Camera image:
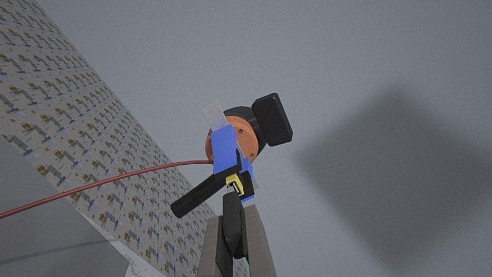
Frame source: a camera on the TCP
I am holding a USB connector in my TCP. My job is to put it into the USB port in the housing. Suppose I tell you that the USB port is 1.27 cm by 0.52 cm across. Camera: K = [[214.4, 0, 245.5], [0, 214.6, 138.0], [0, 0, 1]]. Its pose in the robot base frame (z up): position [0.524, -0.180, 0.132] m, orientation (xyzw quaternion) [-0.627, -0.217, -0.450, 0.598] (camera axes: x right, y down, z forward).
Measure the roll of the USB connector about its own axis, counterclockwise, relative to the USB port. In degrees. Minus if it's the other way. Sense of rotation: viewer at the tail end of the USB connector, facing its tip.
-5.4
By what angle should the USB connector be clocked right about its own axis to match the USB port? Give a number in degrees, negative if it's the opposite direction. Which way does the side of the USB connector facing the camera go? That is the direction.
-5.4
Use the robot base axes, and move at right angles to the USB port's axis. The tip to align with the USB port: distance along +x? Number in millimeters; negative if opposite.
12.4
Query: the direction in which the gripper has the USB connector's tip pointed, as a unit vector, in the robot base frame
[0.01, 0.98, 0.18]
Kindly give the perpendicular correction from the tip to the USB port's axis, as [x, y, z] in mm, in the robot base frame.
[12.4, 1.0, -4.4]
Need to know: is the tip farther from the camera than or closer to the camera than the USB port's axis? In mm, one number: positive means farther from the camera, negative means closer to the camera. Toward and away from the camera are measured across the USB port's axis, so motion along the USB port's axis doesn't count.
-13.0
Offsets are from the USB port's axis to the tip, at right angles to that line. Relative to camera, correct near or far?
Far
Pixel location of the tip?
(232, 194)
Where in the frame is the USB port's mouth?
(235, 188)
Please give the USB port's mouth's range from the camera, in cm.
18.1 cm
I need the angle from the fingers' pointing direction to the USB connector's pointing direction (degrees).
4.3 degrees
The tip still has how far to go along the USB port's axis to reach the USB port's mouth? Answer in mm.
28.5 mm
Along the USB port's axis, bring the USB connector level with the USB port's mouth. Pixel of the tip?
(231, 174)
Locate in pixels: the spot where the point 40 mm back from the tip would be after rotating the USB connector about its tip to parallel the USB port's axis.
(234, 238)
